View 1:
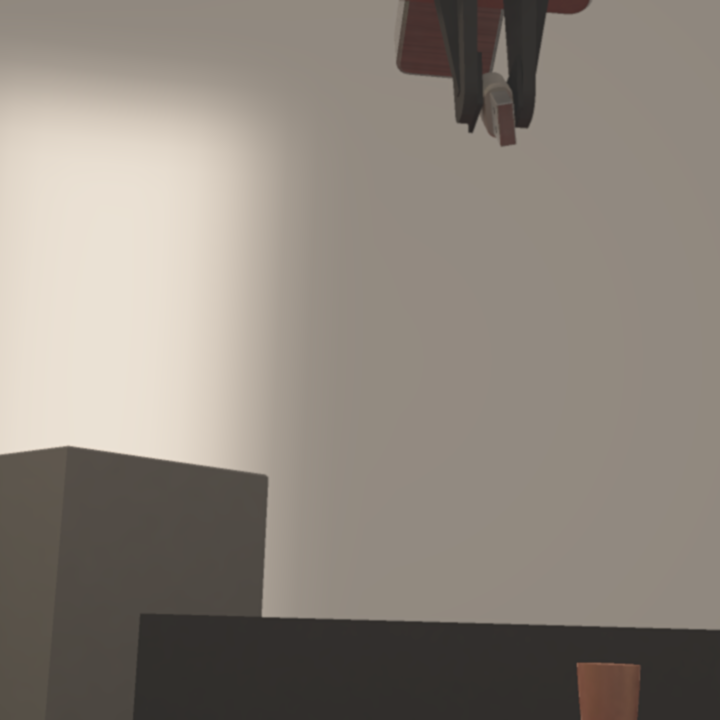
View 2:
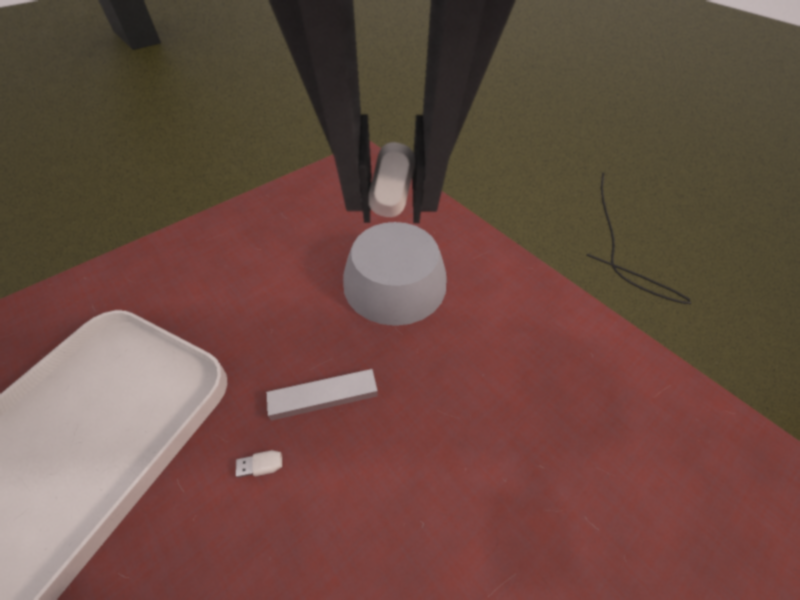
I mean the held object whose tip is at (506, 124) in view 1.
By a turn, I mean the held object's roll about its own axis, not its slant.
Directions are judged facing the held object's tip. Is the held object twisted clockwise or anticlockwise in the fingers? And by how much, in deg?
anticlockwise, 14°
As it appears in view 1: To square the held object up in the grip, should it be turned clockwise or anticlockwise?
clockwise
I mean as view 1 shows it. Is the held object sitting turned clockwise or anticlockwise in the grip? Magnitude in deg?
anticlockwise, 14°
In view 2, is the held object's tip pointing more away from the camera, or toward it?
away
